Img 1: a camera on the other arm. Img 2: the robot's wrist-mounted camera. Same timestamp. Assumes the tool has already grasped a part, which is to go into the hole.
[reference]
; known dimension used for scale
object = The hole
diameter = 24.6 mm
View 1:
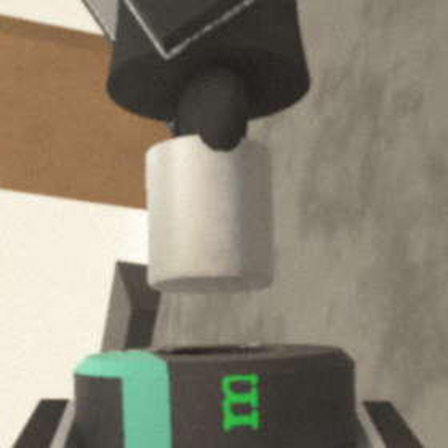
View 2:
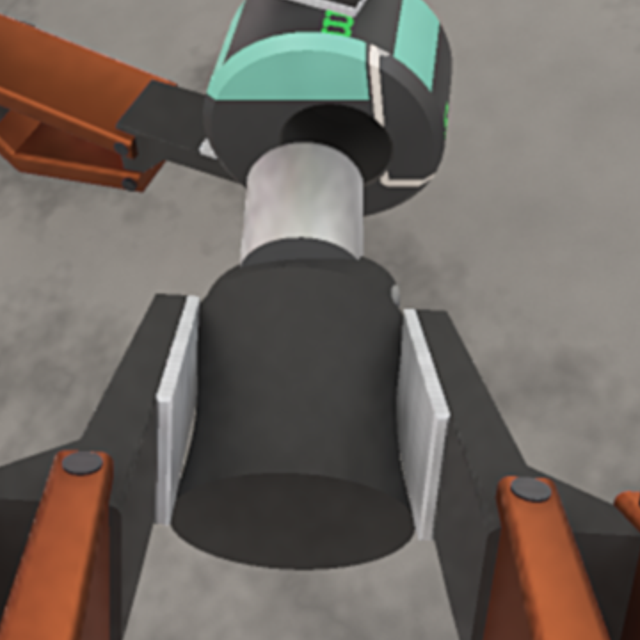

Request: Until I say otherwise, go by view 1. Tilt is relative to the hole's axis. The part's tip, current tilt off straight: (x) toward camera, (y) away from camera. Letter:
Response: x
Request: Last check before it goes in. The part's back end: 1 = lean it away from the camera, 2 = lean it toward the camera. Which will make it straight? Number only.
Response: 2
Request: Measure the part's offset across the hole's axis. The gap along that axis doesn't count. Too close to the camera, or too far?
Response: Too close.
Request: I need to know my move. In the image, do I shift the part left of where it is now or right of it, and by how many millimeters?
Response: Right of it, 1.1 mm
